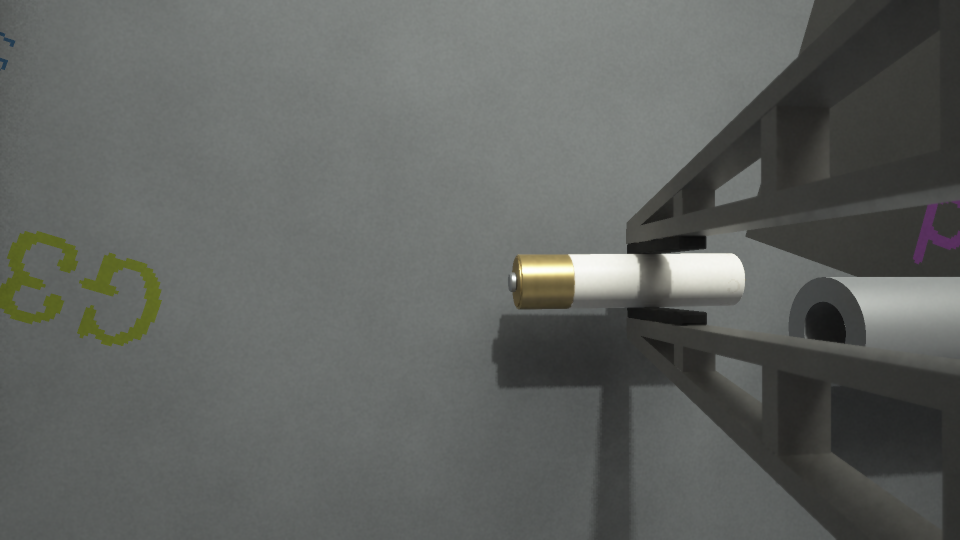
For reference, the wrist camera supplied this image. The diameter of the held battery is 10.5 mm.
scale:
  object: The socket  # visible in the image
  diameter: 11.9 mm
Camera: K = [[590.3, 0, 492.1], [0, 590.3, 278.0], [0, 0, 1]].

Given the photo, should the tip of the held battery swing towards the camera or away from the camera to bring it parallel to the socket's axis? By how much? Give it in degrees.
away, 1°
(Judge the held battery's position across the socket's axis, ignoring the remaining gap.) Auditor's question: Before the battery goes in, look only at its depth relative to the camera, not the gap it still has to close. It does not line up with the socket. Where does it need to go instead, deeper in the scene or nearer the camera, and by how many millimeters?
Nearer the camera, 2.3 mm
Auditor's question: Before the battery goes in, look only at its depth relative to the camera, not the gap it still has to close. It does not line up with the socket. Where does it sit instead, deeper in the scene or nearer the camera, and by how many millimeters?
Deeper in the scene, 2.3 mm
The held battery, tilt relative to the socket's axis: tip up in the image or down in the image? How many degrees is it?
0°
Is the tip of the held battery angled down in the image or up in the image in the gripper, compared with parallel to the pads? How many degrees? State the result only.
up, 1°
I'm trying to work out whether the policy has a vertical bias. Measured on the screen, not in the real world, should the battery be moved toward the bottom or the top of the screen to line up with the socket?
Bottom
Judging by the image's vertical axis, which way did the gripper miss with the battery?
Up
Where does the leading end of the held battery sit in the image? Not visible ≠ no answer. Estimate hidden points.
(732, 279)
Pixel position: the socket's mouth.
(823, 331)
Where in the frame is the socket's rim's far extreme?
(803, 330)
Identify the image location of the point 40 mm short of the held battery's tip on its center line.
(536, 281)
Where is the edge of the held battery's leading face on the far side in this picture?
(719, 280)
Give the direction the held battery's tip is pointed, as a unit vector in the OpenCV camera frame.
[0.99, -0.01, 0.13]
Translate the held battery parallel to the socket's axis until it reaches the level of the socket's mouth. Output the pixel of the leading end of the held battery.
(813, 279)
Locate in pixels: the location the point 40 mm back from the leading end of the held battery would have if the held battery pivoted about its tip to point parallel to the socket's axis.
(537, 280)
